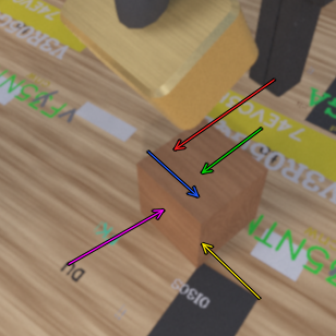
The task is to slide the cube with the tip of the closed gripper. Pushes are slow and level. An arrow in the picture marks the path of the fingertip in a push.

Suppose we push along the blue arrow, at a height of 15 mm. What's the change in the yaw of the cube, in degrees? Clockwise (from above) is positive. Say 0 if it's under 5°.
0
